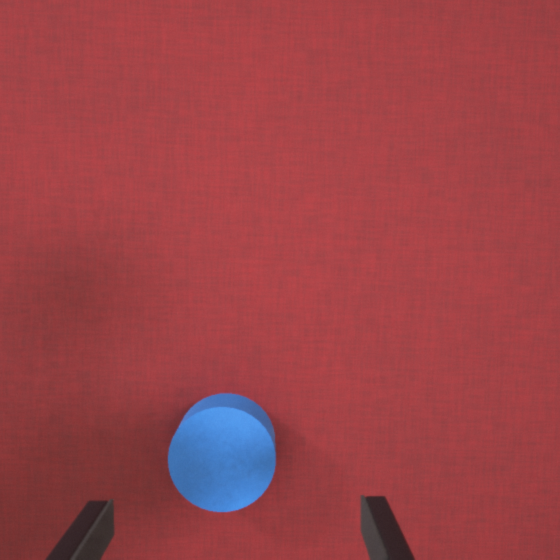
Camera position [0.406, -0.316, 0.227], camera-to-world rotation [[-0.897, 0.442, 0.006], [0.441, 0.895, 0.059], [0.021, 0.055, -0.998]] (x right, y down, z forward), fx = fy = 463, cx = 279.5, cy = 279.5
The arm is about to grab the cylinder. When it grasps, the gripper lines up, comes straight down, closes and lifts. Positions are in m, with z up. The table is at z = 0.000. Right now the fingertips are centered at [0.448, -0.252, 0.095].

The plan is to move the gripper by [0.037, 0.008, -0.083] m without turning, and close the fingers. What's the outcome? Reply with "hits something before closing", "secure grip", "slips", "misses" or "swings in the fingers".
hits something before closing
